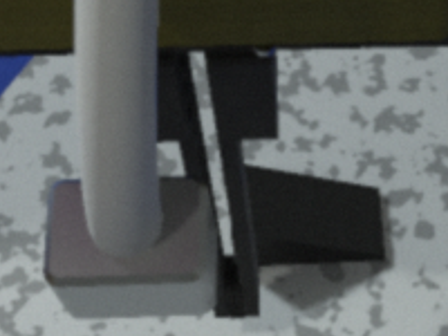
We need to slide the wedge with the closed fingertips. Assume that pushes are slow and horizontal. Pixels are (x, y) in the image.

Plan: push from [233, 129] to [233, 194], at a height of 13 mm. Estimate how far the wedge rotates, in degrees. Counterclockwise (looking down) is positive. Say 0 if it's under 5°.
20
